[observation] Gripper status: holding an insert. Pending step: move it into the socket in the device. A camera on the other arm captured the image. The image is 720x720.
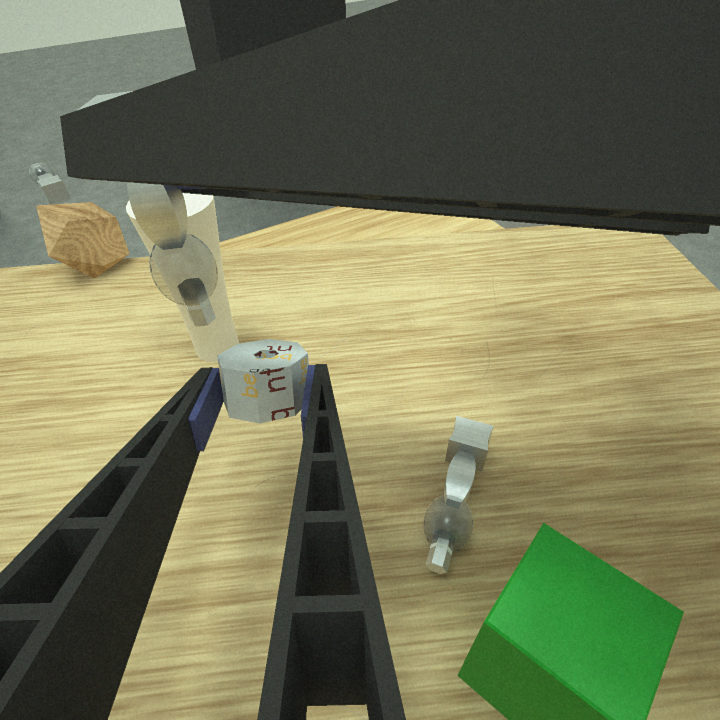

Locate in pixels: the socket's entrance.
(266, 353)
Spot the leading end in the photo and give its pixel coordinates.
(203, 319)
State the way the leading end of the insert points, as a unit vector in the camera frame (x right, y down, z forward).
[0.10, 0.74, 0.67]
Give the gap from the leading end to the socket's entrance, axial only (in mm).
11 mm
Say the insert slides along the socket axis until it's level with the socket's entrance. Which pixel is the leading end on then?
(209, 354)
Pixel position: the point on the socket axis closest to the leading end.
(262, 319)
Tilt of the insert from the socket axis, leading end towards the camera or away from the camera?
Away
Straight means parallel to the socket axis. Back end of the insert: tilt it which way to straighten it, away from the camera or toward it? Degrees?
Away from the camera, 19°
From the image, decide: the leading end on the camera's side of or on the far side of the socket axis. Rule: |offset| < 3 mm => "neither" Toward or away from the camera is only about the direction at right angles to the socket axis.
Far side
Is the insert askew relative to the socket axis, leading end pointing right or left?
Right
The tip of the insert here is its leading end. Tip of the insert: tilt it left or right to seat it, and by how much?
Left by 9°
